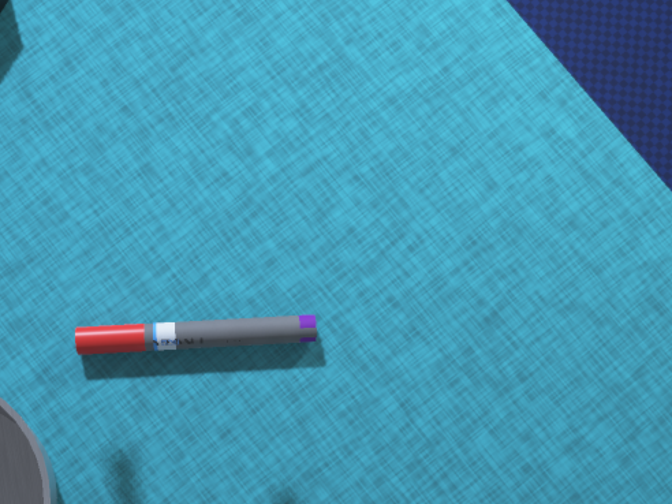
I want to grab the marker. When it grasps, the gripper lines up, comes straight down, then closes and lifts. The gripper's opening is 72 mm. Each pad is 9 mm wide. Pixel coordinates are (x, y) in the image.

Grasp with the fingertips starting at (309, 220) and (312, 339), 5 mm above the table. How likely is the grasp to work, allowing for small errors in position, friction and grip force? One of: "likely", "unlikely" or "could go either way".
unlikely
